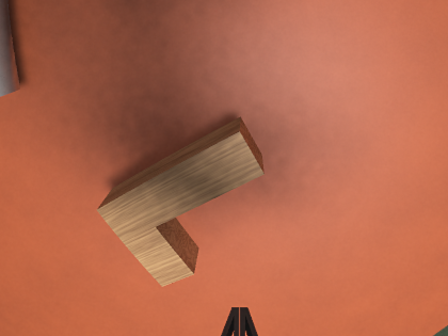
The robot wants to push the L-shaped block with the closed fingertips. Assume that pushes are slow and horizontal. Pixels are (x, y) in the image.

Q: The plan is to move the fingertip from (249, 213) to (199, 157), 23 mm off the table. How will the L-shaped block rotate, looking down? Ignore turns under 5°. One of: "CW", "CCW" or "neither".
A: CCW
